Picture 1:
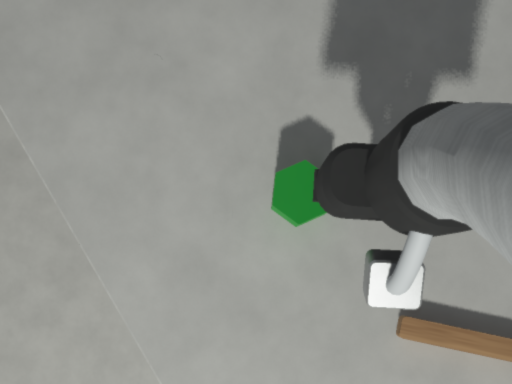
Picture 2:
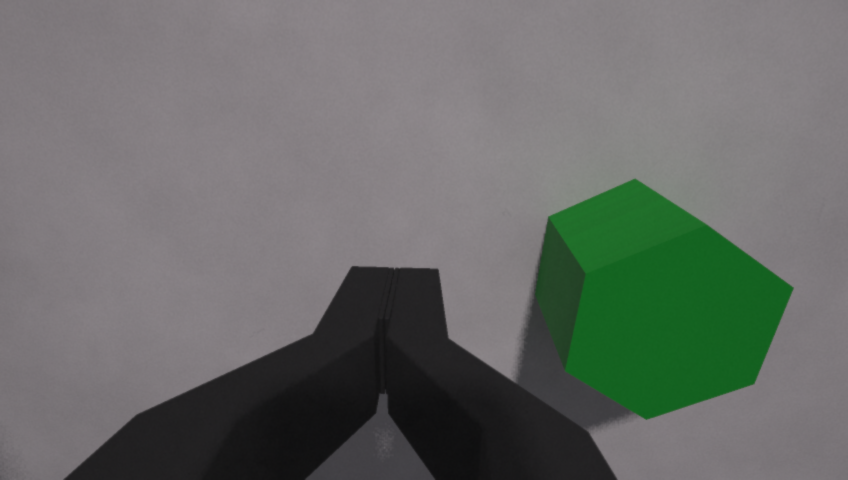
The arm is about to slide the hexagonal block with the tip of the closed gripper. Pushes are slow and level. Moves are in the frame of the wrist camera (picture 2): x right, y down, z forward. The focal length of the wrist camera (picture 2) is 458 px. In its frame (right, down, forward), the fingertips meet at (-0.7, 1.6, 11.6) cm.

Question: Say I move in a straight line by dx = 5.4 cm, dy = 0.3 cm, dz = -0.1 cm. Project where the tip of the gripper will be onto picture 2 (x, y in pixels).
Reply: (609, 312)

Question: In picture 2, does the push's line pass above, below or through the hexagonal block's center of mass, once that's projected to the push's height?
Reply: Through it

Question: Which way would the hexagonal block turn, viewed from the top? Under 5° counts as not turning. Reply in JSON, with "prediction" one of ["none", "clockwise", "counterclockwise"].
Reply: {"prediction": "none"}

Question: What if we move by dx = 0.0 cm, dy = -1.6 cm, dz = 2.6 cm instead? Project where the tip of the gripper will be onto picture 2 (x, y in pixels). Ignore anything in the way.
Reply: (400, 238)

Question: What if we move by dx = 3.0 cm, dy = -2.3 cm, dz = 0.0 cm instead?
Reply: (513, 210)

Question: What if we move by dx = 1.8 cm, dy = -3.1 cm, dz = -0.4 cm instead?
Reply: (465, 177)

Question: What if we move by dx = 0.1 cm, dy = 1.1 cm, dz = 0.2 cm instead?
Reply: (397, 343)

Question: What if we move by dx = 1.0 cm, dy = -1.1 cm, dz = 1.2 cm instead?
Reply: (433, 256)
